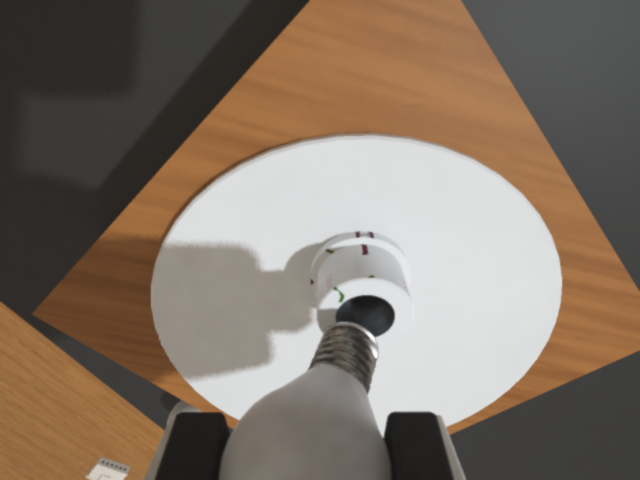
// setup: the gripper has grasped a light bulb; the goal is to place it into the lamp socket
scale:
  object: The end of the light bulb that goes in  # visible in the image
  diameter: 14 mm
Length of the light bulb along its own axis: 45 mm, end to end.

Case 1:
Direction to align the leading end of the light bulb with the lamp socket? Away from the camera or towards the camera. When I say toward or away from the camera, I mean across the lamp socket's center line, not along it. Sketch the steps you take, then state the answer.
Leading end at (350, 343), lamp socket at (365, 317)
Gap along the axis ≈ 5.2 mm
Pushed straight in, it lands at (349, 327)
Its miss has a component of 8.0 px away from the camera
Scale that way ≈ 2.98 px/mm
Offset = 8.0 / 2.98 = 2.7 mm
Final answer: towards
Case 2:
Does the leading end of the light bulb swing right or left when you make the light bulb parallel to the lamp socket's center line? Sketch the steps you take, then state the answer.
Leading end at (350, 343)
30 mm back along its center line: (307, 467)
If it were straight, that would be at (361, 479)
The difference has a component of 52.2 px left
At about 5.9 px/mm, that's 52.2 / 5.9 = 8.8 mm
Its tail end leans asin(8.8 / 30) = 17° that way, so its leading end points right
Final answer: left
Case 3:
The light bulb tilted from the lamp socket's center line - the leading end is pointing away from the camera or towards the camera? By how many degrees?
away, 4°
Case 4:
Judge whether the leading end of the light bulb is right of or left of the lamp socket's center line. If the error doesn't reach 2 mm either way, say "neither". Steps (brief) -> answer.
Leading end at (350, 343), lamp socket at (365, 317)
Gap along the axis ≈ 5.2 mm
Pushed straight in, it lands at (349, 327)
Its miss has a component of 16.3 px left
Scale that way ≈ 4.06 px/mm
Offset = 16.3 / 4.06 = 4.0 mm
Final answer: left
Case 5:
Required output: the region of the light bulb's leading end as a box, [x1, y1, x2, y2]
[324, 321, 379, 364]
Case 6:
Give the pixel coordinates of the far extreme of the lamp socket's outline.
(367, 339)
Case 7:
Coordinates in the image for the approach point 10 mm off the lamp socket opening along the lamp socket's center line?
(369, 349)
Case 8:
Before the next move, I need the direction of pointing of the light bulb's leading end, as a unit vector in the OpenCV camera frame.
[0.31, -0.48, 0.82]
